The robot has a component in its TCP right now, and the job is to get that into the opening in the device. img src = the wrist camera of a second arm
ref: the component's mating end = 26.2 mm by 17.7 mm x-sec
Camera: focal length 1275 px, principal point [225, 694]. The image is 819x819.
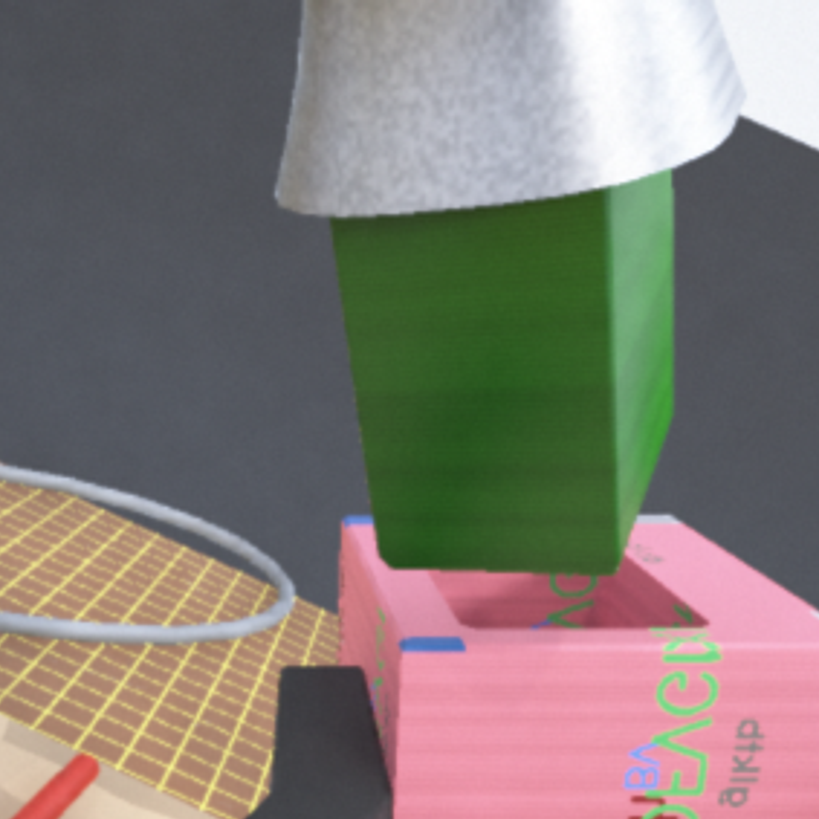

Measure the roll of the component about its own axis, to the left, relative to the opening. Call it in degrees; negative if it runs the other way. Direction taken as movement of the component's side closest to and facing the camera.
26
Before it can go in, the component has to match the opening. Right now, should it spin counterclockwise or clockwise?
counterclockwise
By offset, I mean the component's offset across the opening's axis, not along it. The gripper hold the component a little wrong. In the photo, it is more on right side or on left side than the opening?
Left side
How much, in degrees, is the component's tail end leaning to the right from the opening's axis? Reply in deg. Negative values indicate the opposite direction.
-8
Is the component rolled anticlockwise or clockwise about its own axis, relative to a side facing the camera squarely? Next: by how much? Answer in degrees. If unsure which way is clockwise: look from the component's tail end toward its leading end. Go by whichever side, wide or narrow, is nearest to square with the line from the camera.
14° clockwise
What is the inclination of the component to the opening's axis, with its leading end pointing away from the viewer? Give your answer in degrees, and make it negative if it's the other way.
15
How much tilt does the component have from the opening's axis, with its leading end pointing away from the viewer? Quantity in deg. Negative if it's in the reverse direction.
15
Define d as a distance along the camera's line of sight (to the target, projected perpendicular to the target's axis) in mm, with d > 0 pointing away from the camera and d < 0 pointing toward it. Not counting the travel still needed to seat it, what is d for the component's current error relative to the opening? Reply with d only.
-14
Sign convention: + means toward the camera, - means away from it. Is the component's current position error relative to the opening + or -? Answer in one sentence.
The error is +.
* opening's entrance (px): [545, 580]
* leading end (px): [534, 495]
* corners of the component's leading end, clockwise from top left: [470, 433], [667, 429], [616, 576], [385, 569]
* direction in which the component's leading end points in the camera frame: [0.19, 0.82, 0.53]
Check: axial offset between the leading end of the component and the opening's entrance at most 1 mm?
no
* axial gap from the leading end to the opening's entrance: 11 mm
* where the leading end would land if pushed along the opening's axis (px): [523, 625]
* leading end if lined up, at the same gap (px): [556, 464]
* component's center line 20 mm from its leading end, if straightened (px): [556, 228]
